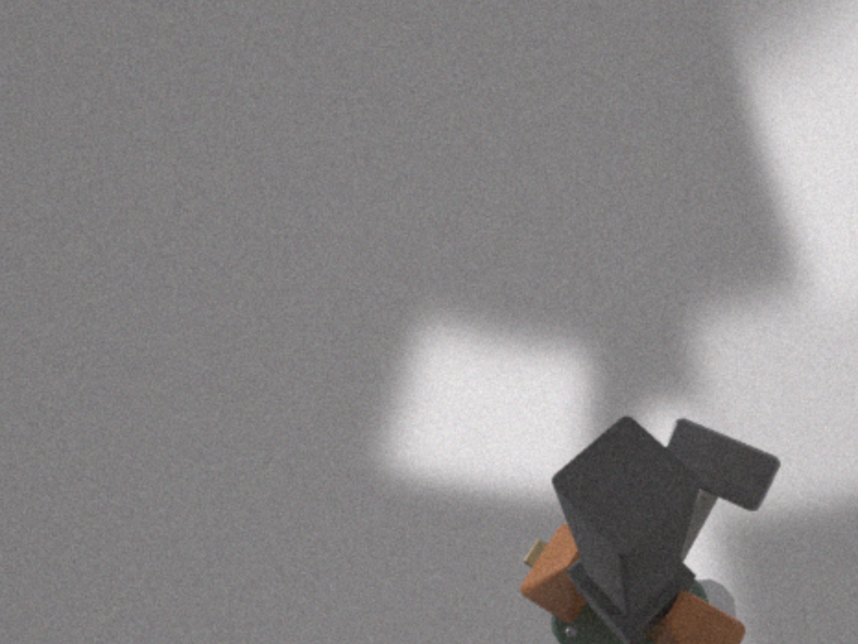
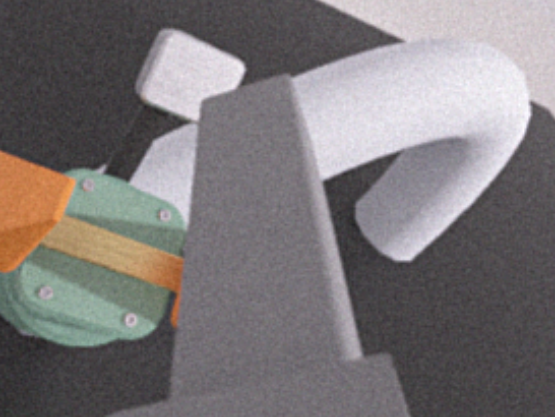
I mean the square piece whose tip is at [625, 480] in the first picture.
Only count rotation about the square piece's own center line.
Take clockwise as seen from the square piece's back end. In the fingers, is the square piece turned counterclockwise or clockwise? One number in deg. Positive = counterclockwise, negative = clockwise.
17

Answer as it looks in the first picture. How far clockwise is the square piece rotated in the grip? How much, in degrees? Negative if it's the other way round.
17

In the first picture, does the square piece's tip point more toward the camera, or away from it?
toward
